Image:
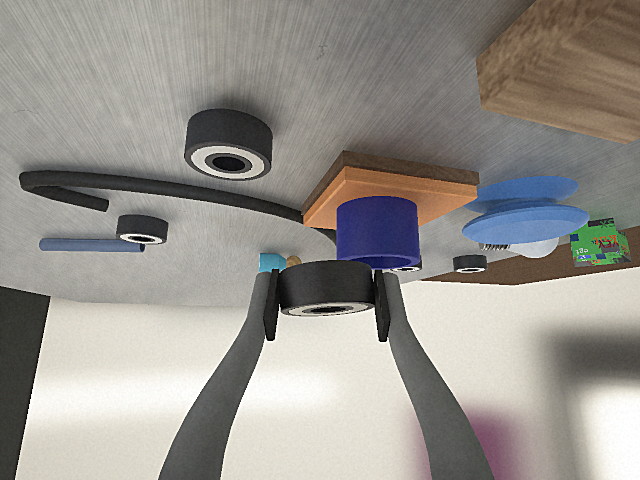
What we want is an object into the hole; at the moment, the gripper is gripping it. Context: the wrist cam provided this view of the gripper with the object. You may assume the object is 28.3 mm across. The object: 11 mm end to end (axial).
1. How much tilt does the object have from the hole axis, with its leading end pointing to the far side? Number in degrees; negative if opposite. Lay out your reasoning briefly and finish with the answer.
If it were straight, the object would be seen about 81° from end-on
It's seen about 76° from end-on
Its back end leans 81 - 76 = 5° to the near side, so its leading end points to the far side
So: 5

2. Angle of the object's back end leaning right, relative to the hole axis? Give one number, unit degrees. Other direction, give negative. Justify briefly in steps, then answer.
Leading end at (325, 272)
10 mm back along its center line: (327, 305)
If it were straight, that would be at (325, 305)
The difference has a component of 2.6 px right
At about 3.32 px/mm, that's 2.6 / 3.32 = 0.8 mm
Its back end leans asin(0.8 / 10) = 5° that way, so its leading end points left
So: 5
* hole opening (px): (377, 263)
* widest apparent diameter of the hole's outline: 67 px
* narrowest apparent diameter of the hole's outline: 12 px
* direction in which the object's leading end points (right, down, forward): [-0.06, -0.94, 0.33]
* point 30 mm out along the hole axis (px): (380, 333)
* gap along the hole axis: 11.7 mm
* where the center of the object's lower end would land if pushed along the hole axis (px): (325, 236)
